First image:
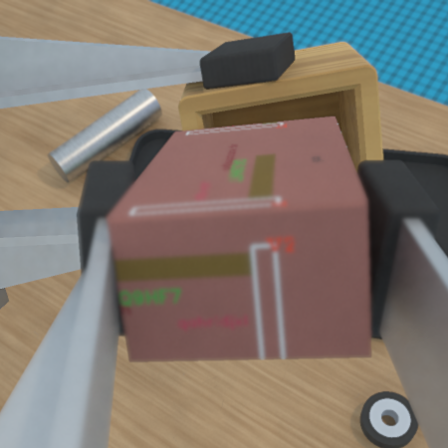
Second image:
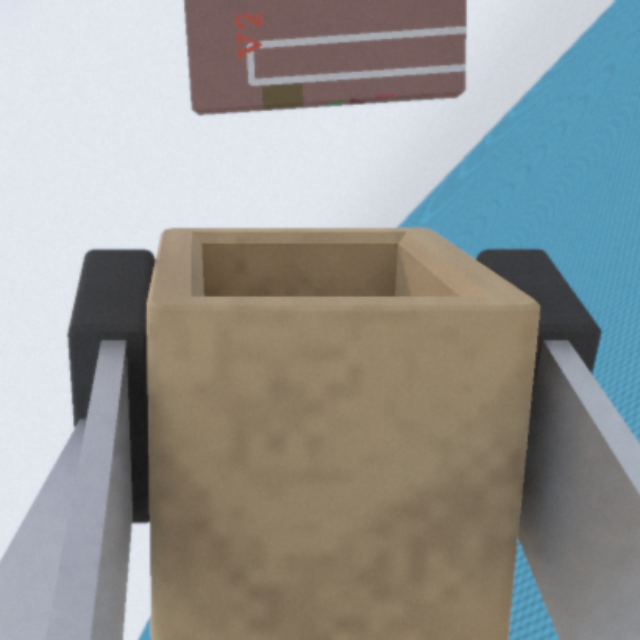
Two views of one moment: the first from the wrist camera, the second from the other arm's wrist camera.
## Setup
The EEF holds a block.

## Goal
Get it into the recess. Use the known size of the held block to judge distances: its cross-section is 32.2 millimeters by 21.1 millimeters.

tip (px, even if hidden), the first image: [257, 173]

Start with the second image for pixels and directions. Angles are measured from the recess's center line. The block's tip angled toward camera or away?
away

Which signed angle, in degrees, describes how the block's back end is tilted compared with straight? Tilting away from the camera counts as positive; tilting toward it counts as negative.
-4°
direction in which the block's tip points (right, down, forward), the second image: [0.07, 0.94, 0.33]

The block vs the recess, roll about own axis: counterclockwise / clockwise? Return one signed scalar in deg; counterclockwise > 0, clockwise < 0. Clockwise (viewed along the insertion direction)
-3
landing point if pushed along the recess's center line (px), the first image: [255, 151]
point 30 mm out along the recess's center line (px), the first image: [292, 197]
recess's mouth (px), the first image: [283, 152]
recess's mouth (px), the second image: [316, 258]
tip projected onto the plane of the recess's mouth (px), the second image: [310, 269]

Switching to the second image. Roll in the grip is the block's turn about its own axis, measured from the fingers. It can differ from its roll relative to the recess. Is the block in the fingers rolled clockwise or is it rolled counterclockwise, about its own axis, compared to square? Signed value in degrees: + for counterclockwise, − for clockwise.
7
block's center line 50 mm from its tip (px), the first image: [242, 264]
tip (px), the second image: [315, 90]

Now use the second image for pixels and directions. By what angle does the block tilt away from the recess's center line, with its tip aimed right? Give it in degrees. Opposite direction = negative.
4

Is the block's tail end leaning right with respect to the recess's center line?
no
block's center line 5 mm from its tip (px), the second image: [314, 33]

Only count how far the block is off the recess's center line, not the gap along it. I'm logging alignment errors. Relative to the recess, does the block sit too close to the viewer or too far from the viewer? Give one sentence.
It sits too close to the viewer.
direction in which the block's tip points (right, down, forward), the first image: [0.19, -0.34, 0.92]

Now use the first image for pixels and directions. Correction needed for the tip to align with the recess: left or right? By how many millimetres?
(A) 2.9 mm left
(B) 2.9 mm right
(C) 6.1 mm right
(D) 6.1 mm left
C

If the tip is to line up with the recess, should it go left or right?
right
